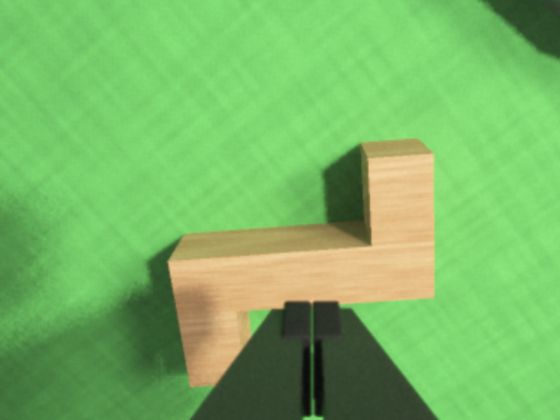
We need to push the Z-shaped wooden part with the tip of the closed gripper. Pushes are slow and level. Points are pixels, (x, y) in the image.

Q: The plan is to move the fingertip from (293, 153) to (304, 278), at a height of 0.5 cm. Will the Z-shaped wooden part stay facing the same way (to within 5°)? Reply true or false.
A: true
